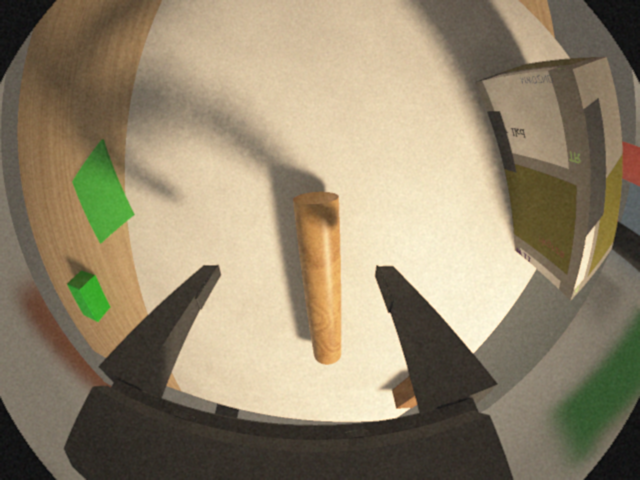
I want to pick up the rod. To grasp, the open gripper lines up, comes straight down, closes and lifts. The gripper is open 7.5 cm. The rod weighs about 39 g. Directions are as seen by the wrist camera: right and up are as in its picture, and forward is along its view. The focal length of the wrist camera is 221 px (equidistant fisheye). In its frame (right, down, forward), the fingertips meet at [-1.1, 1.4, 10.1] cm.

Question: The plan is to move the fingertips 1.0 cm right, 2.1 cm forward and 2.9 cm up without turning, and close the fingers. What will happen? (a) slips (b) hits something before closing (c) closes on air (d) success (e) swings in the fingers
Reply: d

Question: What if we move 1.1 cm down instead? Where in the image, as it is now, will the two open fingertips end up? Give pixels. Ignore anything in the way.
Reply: [221, 290] and [374, 292]

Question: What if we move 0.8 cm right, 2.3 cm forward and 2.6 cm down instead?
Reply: [251, 308] and [377, 308]

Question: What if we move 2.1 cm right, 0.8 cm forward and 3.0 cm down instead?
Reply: [266, 323] and [405, 320]

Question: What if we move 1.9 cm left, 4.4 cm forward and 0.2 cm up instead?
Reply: [222, 257] and [330, 258]

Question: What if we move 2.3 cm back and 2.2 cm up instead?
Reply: [196, 221] and [390, 220]

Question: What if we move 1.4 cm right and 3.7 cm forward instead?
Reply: [264, 262] and [382, 262]
